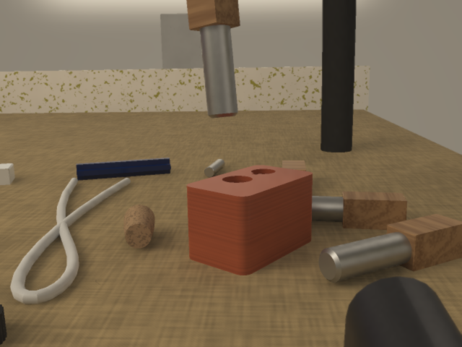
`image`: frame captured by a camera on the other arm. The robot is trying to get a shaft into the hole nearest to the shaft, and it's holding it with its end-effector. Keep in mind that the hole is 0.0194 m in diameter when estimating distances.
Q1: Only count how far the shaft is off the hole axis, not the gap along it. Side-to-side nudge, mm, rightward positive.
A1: 8 mm

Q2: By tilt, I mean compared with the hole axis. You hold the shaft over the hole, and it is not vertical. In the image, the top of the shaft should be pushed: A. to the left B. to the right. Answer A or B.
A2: B

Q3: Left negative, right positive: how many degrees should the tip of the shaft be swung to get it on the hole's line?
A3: -4°

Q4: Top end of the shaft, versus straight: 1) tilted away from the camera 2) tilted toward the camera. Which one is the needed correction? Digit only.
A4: 2

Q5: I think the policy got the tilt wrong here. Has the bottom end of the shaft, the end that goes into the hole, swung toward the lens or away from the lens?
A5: toward
